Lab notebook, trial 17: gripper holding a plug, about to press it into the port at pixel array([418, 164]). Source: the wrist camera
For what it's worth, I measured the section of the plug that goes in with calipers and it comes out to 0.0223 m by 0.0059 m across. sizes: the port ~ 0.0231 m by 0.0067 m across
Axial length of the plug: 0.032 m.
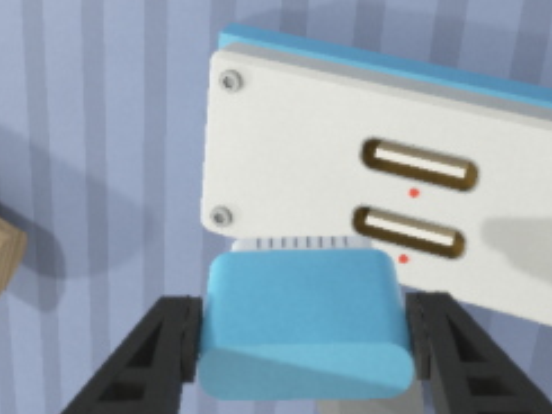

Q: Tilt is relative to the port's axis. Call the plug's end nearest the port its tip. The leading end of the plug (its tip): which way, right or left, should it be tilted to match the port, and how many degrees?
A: Right, 20.5°
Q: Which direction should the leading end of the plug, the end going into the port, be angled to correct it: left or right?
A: right
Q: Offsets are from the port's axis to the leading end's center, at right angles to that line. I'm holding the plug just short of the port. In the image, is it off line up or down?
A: up
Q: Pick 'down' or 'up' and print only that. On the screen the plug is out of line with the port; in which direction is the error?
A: up
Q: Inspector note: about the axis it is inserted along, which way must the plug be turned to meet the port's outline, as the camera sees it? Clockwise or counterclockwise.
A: clockwise
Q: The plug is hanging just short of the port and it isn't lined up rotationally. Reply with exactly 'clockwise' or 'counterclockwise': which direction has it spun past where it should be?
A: counterclockwise
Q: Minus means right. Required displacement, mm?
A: -7.3 mm
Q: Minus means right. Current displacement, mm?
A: 7.3 mm
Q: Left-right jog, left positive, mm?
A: -7.3 mm
